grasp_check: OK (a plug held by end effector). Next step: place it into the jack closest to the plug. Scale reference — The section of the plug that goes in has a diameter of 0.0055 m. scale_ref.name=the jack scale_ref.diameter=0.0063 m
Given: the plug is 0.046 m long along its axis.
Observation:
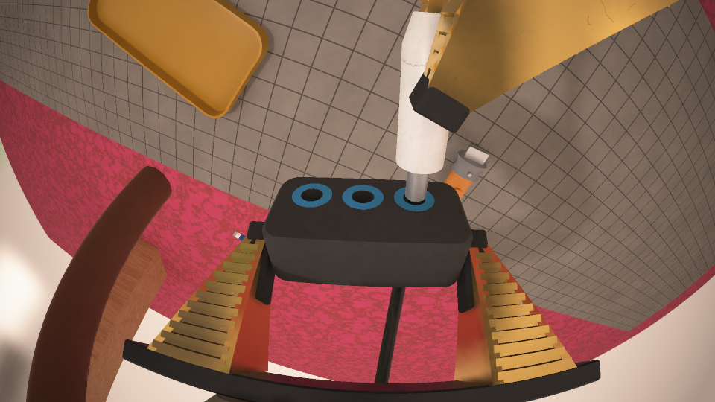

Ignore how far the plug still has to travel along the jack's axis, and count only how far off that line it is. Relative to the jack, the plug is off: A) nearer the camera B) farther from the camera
A
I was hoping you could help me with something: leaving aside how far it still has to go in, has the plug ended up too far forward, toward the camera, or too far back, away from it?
forward
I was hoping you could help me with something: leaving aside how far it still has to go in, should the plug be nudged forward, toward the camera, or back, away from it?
back
